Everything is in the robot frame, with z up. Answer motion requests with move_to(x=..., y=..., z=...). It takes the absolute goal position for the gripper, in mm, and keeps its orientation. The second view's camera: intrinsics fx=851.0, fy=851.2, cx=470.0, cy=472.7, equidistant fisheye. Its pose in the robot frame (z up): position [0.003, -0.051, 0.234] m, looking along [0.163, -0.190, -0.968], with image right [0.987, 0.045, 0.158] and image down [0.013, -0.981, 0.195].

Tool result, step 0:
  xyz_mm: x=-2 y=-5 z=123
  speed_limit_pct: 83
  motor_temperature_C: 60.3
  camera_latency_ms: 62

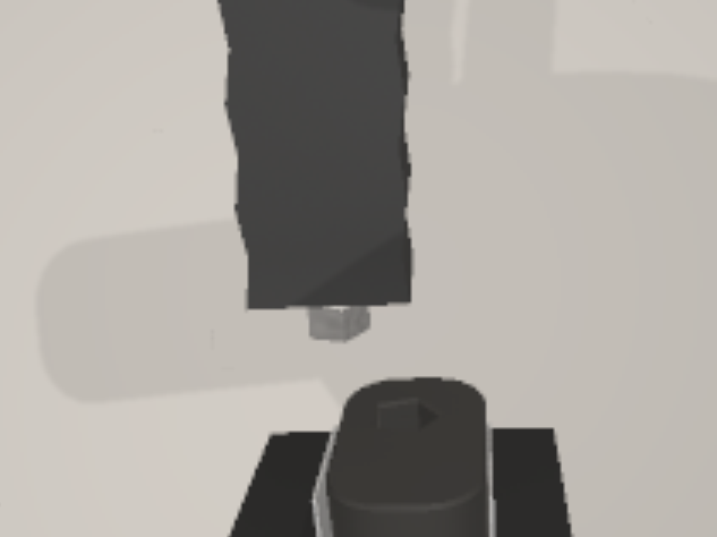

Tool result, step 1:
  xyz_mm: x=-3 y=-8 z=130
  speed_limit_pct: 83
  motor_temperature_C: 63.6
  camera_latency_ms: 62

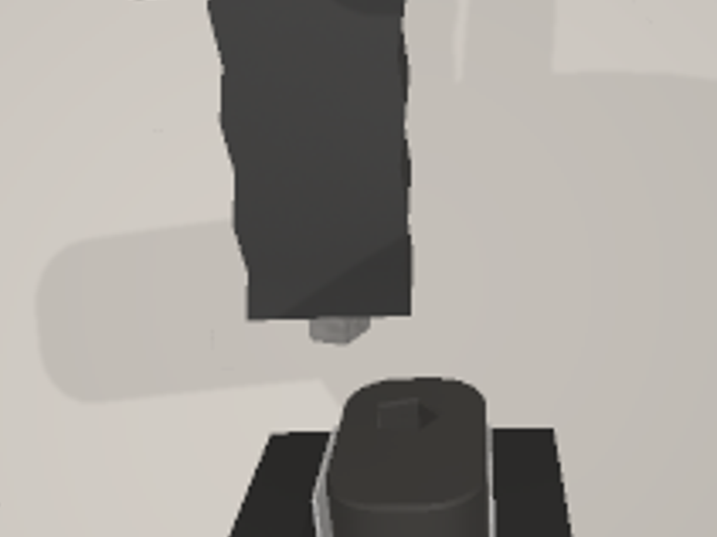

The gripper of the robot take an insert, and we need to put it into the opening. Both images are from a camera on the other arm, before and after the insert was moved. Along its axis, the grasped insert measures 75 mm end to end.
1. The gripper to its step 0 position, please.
move_to(x=-2, y=-5, z=123)
